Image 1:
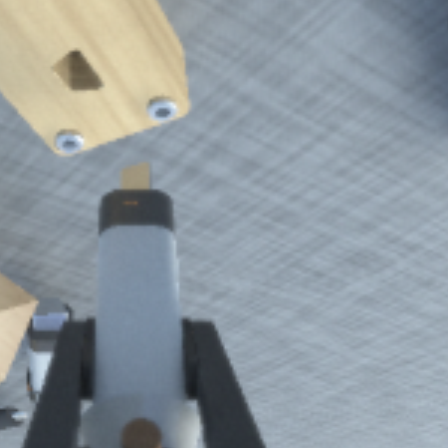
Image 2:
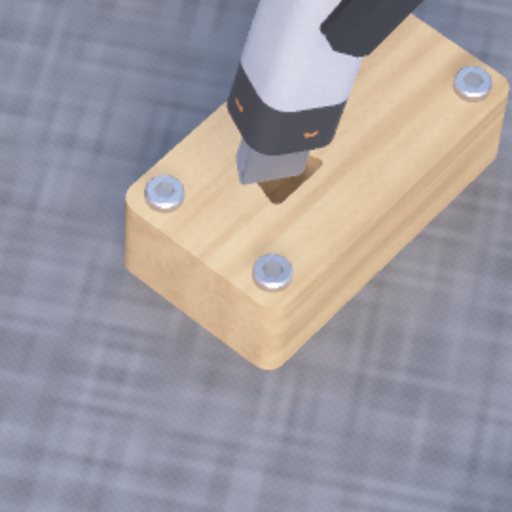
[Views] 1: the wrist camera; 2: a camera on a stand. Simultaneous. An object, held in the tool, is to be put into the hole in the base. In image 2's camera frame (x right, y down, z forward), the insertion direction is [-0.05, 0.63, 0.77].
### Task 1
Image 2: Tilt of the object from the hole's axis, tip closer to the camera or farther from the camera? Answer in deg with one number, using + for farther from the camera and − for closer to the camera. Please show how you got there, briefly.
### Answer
If it were straight, the object would be seen about 37° from end-on
It's seen about 46° from end-on
Its tail end leans 46 - 37 = 9° farther from the camera, so its tip points closer to the camera
Answer: -9

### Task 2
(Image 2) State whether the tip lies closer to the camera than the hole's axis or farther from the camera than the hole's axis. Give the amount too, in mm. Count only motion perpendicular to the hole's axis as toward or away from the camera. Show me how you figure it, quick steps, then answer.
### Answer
Image 2: tip at (264, 166), hole at (284, 171)
Image 1: tip at (135, 182), hole at (76, 74)
Let g be the gap along the axis, d the offset away from image 2's camera, and s the offset to the right in image 2
s ≈ -3.4 mm
In image 2 it looks 0.6 mm out along the axis: 0.6 g + 0.8 d = 0.6
In image 1 it looks 21.7 mm out along the axis: 0.72 g - 0.31 d - 0.63 s = 21.7
Solving: g = 20.8 mm, d = -14.8 mm
Answer: Closer, 14.8 mm

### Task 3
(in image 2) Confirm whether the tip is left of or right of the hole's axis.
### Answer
Left

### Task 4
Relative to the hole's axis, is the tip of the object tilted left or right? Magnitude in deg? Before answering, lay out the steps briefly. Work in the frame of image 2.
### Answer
Tip at (264, 166)
30 mm back along its center line: (310, 32)
If it were straight, that would be at (274, 47)
The difference has a component of 34.3 px right
At about 6.64 px/mm, that's 34.3 / 6.64 = 5.2 mm
Its tail end leans asin(5.2 / 30) = 10° that way, so its tip points left
Answer: Left, 10°

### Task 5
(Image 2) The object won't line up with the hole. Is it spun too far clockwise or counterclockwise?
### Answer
It's spun 26° too far clockwise.
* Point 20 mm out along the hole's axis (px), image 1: (77, 149)
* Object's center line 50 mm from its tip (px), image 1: (139, 389)
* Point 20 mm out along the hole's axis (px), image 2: (292, 98)
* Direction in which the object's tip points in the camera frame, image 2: [-0.23, 0.71, 0.67]
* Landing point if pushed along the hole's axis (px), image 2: (257, 242)
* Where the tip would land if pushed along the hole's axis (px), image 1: (130, 105)
